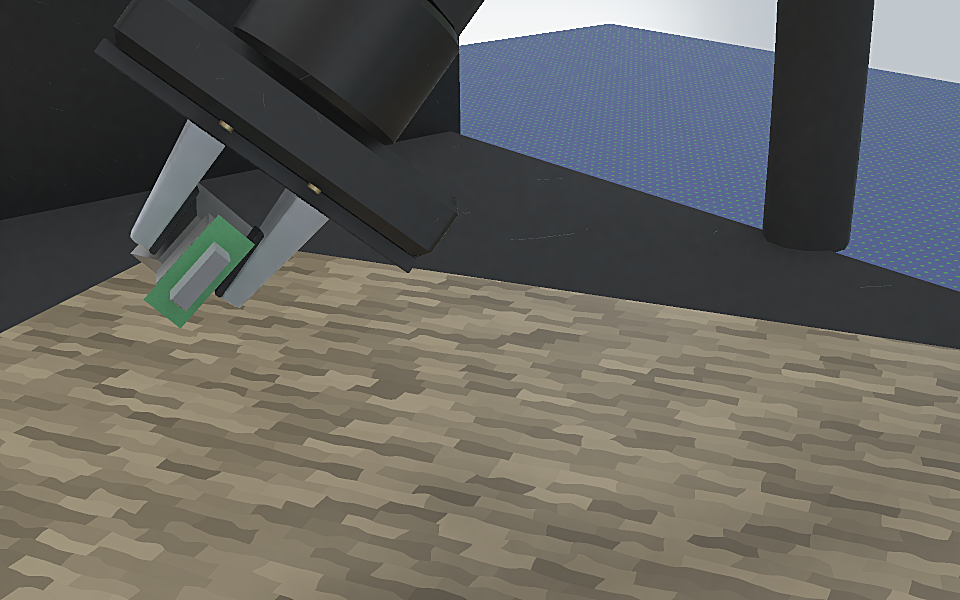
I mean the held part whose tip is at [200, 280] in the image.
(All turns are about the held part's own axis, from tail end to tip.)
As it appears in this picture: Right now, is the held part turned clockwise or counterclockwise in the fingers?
Clockwise
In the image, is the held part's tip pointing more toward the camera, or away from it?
Toward
